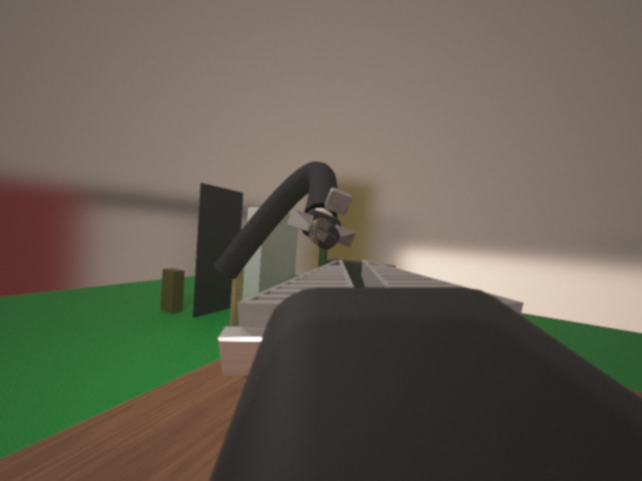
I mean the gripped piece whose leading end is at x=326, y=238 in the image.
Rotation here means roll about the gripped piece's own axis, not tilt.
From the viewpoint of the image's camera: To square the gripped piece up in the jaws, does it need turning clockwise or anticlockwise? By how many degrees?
14° anticlockwise
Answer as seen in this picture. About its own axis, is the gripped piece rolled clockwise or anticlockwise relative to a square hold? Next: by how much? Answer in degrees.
14° clockwise
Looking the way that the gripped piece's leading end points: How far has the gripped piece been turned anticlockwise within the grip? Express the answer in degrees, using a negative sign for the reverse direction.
14
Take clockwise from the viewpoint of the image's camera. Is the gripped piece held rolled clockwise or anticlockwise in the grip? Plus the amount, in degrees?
14° clockwise
